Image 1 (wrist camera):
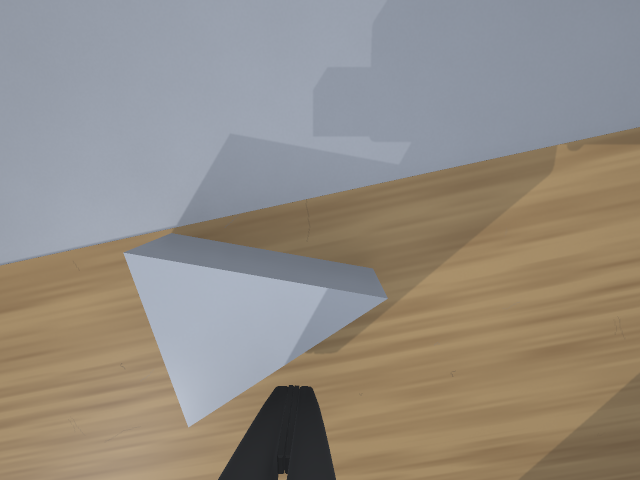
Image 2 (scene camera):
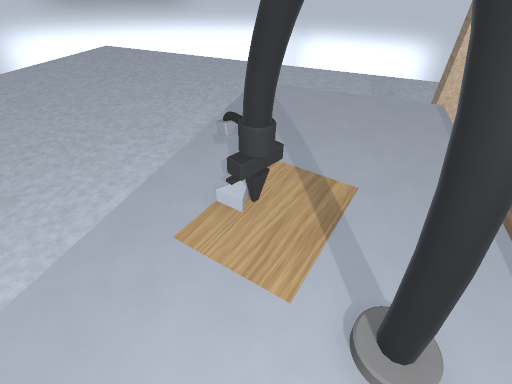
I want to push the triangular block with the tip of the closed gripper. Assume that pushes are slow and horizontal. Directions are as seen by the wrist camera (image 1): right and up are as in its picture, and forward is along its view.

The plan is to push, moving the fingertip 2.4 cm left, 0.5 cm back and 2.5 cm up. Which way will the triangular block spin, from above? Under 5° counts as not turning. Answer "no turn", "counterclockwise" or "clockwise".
clockwise
